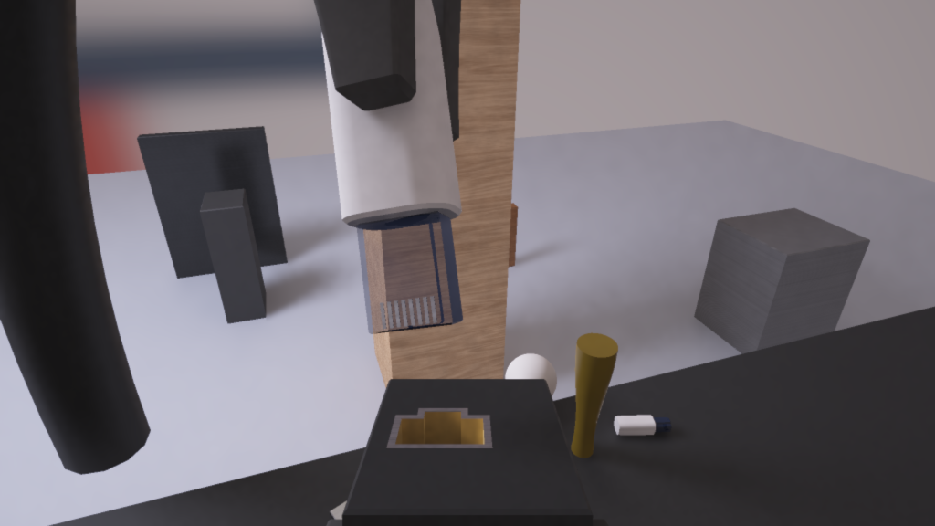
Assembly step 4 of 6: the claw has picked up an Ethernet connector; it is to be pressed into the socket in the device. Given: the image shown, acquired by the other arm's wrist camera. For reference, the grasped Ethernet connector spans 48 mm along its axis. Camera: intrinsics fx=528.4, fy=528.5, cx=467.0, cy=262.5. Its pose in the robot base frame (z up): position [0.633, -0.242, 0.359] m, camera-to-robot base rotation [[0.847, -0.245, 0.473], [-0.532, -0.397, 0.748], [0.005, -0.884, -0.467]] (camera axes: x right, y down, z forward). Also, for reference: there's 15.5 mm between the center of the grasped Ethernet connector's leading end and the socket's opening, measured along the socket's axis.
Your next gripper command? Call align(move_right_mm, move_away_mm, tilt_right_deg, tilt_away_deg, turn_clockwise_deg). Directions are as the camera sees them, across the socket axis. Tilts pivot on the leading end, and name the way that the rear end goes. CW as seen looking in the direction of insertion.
align(3.1, -0.2, 6, -16, -10)
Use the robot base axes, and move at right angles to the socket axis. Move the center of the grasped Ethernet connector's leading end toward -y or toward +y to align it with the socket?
-y
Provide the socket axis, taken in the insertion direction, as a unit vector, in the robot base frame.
[-0.14, -0.24, -0.96]
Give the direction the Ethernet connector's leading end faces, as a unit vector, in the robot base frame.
[-0.17, -0.51, -0.84]
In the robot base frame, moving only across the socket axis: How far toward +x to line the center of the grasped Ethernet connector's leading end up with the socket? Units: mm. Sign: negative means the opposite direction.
2.6
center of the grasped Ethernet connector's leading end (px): (417, 327)
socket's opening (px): (441, 431)
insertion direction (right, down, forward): [0.00, 0.98, 0.20]
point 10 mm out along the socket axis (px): (440, 365)
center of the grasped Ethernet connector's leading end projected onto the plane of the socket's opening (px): (419, 431)
